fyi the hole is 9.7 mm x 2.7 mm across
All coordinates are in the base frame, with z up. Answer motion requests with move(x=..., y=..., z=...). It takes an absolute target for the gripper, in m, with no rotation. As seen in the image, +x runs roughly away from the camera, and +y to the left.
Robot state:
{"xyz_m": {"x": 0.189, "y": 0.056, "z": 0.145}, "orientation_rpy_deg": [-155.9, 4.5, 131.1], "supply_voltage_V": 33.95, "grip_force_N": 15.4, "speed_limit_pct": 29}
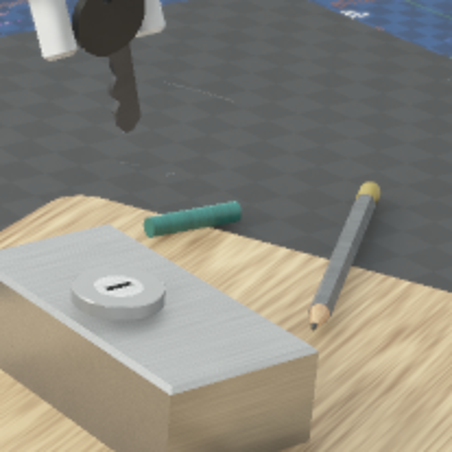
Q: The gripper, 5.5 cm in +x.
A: move(x=0.244, y=0.056, z=0.145)
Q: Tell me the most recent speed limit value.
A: 29%
